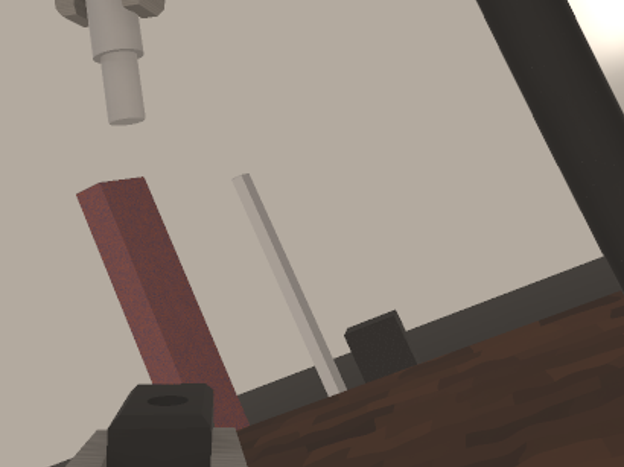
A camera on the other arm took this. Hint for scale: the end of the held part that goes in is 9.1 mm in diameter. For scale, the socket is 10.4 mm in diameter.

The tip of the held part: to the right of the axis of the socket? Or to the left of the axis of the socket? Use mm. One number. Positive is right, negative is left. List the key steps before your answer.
Tip at (127, 121), socket at (167, 400)
Gap along the axis ≈ 67.8 mm
Pushed straight in, it lands at (122, 418)
Its miss has a component of 45.3 px left
Scale that way ≈ 4.26 px/mm
Offset = 45.3 / 4.26 = 10.6 mm
Final answer: -10.6

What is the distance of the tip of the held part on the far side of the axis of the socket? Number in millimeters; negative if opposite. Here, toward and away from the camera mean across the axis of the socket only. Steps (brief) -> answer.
Tip at (127, 121), socket at (167, 400)
Gap along the axis ≈ 67.8 mm
Pushed straight in, it lands at (122, 418)
Its miss has a component of 15.3 px to the near side
Scale that way ≈ 1.08 px/mm
Offset = 15.3 / 1.08 = 14.2 mm
Final answer: -14.2

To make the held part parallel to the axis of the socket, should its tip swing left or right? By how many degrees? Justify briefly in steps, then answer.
Tip at (127, 121)
30 mm back along its center line: (111, 6)
If it were straight, that would be at (129, 5)
The difference has a component of 17.4 px left
At about 4.01 px/mm, that's 17.4 / 4.01 = 4.3 mm
Its rear end leans asin(4.3 / 30) = 8° that way, so its tip points right
Final answer: Left, 8°
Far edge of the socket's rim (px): (167, 395)
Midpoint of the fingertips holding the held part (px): (109, 16)
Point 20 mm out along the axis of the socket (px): (168, 317)
